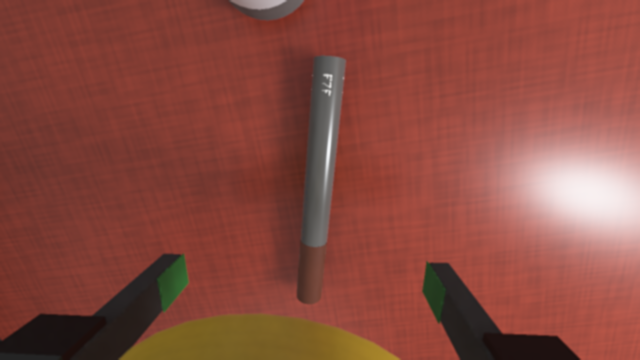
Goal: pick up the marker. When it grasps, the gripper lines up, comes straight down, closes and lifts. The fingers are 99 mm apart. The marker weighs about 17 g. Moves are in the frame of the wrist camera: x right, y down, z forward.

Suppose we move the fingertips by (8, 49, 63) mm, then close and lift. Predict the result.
The fingers miss it, and close on air.

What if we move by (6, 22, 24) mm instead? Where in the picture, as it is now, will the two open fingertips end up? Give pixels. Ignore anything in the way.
(223, 293) and (416, 301)

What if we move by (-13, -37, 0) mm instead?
(155, 180) and (391, 185)
